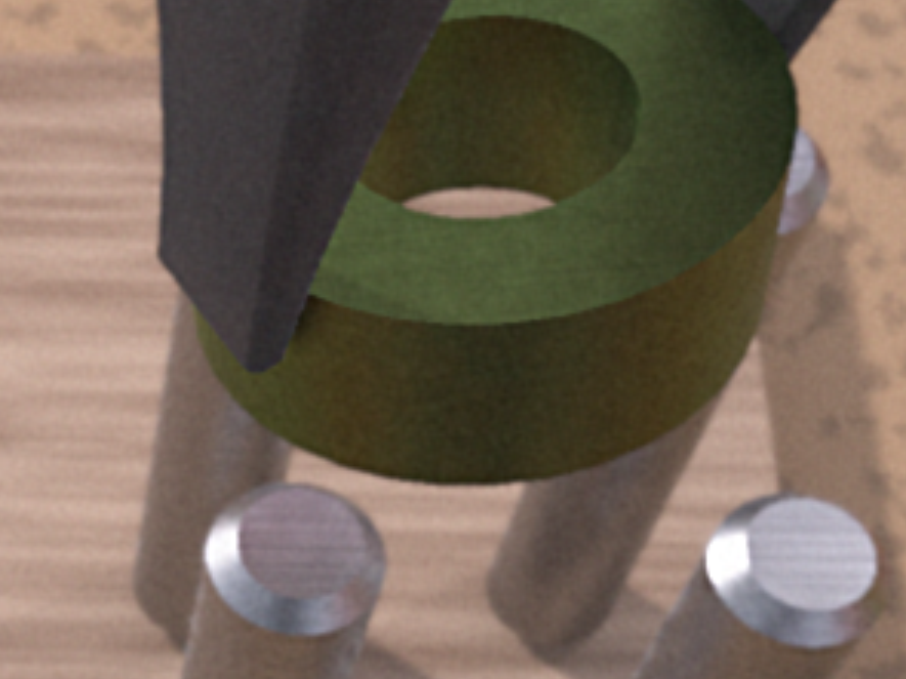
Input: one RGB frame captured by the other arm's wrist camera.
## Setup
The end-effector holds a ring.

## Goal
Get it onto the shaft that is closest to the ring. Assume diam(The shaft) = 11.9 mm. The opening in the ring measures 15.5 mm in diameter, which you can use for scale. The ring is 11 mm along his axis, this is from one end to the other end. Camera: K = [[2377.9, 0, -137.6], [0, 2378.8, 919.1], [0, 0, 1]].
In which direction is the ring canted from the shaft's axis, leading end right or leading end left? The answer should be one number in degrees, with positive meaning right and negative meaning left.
+11
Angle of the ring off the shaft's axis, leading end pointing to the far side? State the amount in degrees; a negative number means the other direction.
-7
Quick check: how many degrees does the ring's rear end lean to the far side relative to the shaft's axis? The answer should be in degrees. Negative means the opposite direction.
+7
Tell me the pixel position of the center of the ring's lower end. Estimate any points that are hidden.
(472, 285)
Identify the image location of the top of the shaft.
(300, 543)
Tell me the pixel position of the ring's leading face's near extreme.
(406, 486)
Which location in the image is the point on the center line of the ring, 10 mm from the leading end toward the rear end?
(481, 136)
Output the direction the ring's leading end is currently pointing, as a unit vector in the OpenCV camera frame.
[0.16, 0.54, 0.82]
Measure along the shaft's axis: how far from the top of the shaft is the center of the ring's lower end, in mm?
28.1 mm
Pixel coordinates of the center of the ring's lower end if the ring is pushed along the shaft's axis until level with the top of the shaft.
(380, 559)
